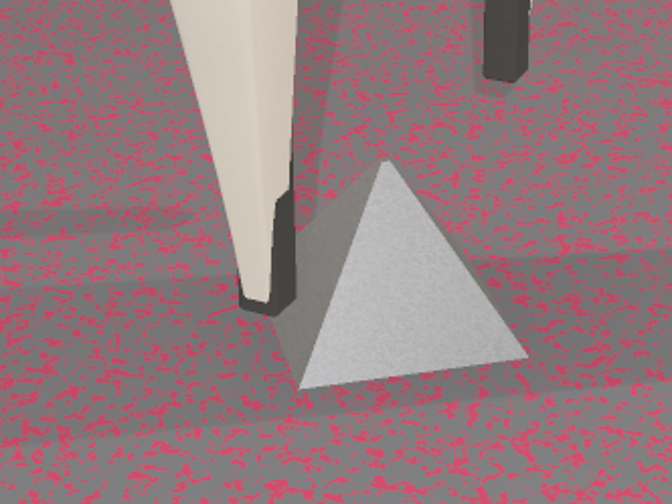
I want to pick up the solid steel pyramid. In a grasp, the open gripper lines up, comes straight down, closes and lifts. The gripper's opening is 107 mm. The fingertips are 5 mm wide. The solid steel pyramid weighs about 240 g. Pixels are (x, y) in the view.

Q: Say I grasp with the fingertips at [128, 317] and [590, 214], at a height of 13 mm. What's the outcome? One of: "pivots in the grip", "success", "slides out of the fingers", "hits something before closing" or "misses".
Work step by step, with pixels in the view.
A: Way in: clear.
The fingers overlap it by 24 mm from their tips.
They meet a corner or a slope.
That's too steep for friction to hold.
Answer: slides out of the fingers
